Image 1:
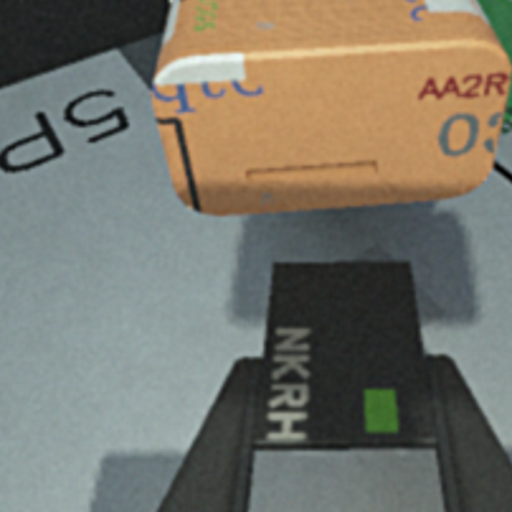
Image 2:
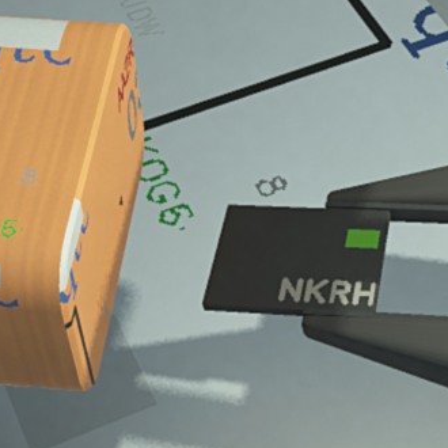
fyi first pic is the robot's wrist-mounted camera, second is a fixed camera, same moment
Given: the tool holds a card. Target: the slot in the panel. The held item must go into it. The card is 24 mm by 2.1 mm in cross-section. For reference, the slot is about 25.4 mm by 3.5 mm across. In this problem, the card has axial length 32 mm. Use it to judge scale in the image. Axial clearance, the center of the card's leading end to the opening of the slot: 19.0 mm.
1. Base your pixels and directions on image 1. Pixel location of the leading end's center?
[341, 265]
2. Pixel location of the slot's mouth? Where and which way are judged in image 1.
[311, 172]
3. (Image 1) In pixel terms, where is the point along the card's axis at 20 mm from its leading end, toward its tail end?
[343, 365]
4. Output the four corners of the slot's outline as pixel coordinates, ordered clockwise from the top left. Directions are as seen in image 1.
[245, 170], [376, 160], [375, 173], [247, 183]
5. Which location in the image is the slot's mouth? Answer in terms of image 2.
[110, 251]
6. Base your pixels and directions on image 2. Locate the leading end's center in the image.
[215, 255]
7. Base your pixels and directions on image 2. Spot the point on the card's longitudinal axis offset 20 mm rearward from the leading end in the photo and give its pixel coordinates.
[318, 260]
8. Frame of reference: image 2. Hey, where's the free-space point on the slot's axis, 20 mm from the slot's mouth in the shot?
[217, 259]
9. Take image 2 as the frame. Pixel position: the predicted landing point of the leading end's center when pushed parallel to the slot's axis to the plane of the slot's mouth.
[116, 248]
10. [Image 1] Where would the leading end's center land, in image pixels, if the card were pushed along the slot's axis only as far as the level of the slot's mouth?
[332, 185]
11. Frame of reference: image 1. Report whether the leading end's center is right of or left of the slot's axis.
right
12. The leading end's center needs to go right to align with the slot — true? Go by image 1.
no
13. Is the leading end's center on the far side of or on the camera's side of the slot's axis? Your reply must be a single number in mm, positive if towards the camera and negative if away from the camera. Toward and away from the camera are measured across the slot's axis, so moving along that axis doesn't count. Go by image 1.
-4
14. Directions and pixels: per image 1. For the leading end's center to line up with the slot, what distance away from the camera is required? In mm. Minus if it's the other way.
-4
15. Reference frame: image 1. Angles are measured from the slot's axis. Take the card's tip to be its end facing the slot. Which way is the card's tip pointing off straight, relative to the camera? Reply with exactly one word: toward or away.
away
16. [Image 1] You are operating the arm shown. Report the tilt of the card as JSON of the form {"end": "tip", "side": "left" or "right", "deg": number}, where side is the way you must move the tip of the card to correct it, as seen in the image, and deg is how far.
{"end": "tip", "side": "left", "deg": 4.4}
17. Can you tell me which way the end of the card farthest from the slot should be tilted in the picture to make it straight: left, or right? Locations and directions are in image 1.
Right
